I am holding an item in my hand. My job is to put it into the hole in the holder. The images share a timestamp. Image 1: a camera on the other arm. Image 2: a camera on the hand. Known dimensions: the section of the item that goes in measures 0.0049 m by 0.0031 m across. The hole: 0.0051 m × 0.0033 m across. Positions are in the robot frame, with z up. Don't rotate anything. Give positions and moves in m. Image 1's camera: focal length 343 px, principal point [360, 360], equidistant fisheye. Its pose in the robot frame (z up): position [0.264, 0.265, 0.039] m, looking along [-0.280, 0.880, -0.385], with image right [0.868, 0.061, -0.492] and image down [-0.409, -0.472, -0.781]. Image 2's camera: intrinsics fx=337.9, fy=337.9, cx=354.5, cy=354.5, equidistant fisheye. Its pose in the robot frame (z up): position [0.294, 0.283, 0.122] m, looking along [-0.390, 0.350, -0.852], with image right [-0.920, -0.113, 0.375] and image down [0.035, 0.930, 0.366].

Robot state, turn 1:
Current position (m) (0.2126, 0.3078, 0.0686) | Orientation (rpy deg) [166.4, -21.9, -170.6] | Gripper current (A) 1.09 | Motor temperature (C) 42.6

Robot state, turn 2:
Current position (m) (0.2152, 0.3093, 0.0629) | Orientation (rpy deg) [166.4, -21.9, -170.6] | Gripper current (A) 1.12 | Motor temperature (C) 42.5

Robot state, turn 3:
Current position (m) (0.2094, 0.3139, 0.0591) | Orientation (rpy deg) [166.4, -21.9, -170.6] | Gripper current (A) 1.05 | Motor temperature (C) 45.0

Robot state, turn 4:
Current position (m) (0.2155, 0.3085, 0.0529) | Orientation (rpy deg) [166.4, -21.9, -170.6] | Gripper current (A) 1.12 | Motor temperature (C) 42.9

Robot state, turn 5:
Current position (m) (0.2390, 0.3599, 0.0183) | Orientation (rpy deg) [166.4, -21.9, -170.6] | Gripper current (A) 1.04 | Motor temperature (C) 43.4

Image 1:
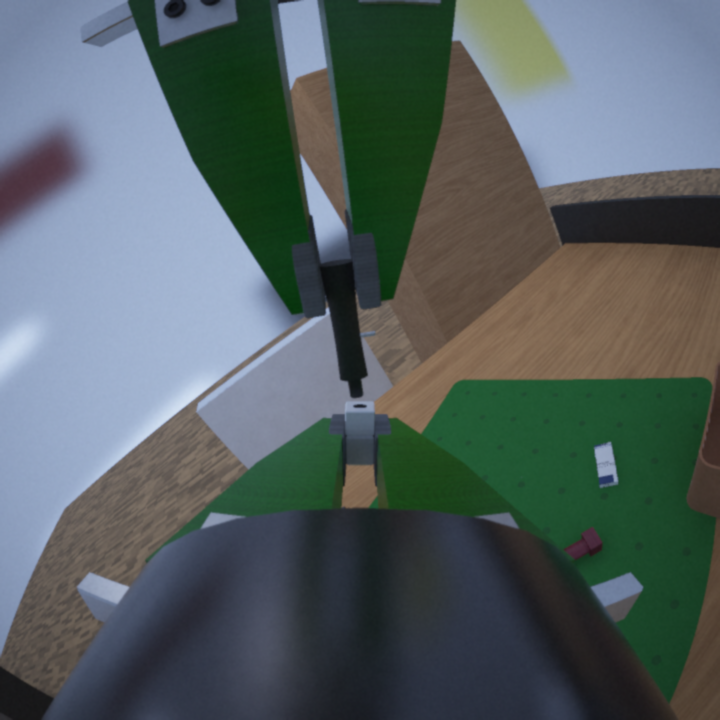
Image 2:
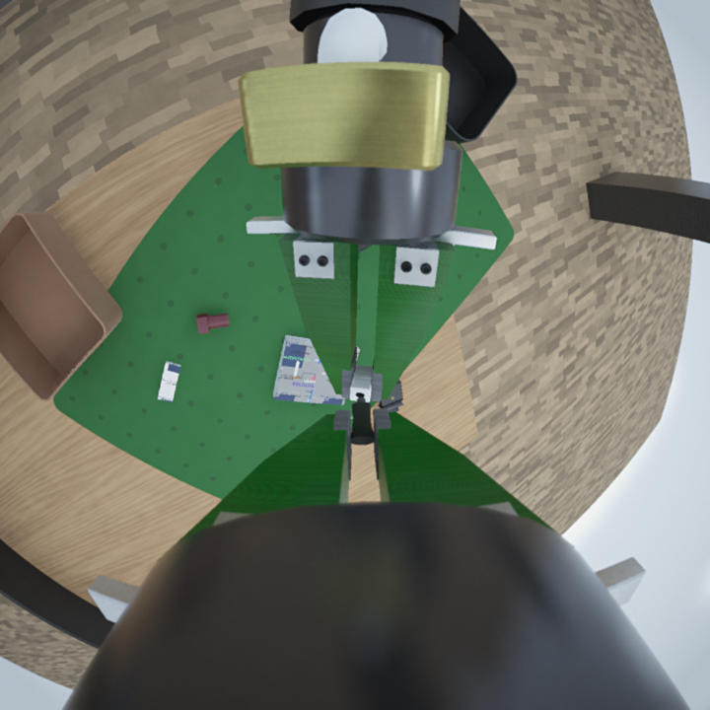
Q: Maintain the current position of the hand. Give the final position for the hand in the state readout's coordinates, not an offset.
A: (0.2390, 0.3599, 0.0183)

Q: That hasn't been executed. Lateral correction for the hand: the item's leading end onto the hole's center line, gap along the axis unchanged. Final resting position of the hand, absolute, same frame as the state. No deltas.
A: (0.2399, 0.3602, 0.0177)
